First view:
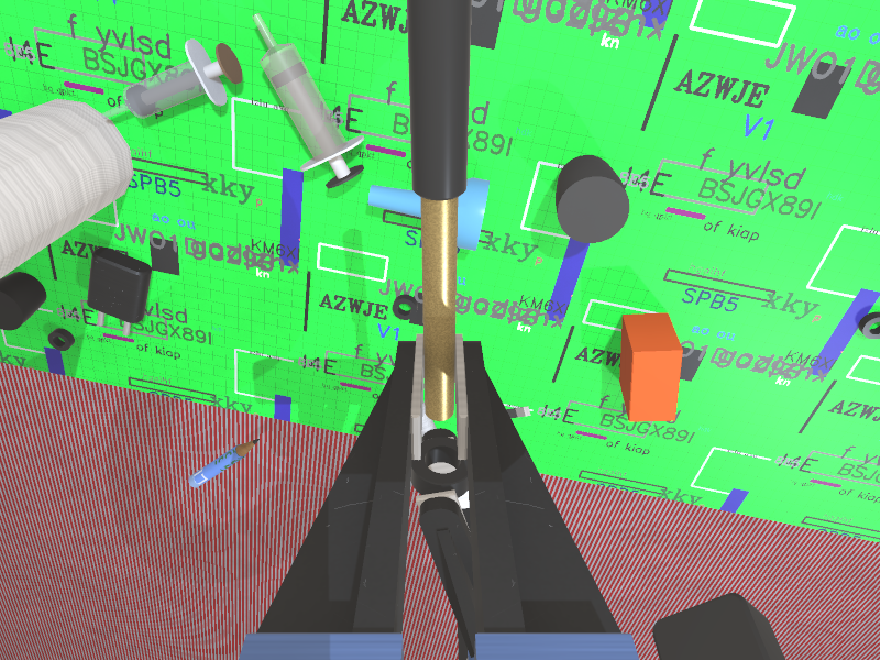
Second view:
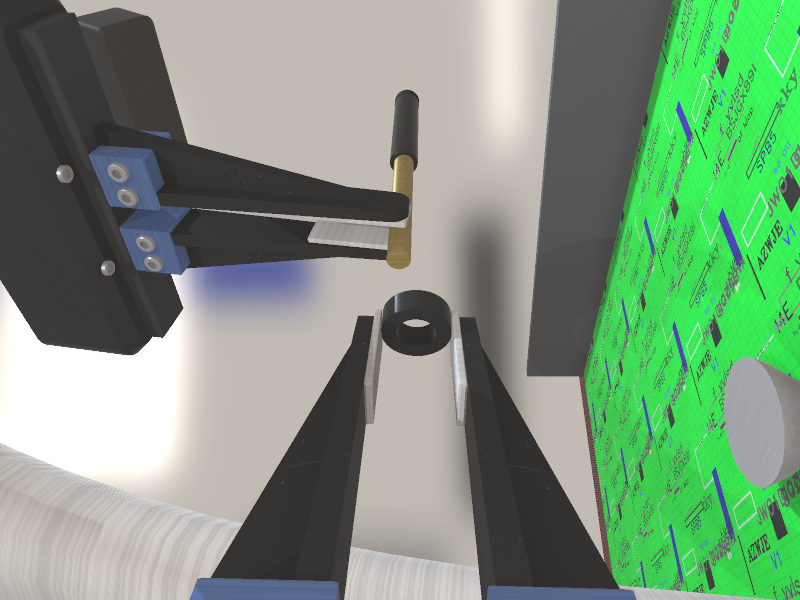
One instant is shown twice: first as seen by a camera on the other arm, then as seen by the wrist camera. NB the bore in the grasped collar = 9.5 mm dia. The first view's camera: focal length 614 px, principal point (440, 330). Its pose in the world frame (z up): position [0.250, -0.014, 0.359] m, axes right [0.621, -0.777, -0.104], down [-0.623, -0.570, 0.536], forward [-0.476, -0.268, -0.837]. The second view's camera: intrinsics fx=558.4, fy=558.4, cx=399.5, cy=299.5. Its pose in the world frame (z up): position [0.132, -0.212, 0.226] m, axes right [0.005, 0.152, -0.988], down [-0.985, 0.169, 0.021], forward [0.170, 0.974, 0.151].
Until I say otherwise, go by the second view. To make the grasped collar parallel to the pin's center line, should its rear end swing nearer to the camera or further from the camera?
Nearer
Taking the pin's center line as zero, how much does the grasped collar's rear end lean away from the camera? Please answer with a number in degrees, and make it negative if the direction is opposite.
+3
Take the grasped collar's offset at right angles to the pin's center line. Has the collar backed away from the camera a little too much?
No
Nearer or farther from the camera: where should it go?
farther
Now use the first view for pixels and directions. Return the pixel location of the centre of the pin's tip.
(439, 410)
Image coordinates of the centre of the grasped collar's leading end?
(442, 459)
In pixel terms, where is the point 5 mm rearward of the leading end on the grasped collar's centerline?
(441, 472)
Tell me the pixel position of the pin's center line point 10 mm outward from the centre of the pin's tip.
(439, 440)
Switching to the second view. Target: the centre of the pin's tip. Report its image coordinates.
(398, 259)
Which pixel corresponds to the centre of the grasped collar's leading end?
(416, 313)
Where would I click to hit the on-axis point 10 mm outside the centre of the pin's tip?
(397, 283)
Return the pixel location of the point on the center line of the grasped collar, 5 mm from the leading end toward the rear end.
(416, 328)
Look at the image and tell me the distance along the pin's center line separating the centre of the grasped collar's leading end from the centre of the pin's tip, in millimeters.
23 mm
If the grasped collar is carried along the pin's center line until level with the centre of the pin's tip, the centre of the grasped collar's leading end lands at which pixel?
(417, 257)
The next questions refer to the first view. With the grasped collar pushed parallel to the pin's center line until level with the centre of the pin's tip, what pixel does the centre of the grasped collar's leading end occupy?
(442, 395)
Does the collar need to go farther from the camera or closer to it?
Closer to the camera, by 5 mm.
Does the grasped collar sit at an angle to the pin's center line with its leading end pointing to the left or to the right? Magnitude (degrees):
Right, 3 degrees
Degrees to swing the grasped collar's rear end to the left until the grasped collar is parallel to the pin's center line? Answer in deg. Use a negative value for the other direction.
-3
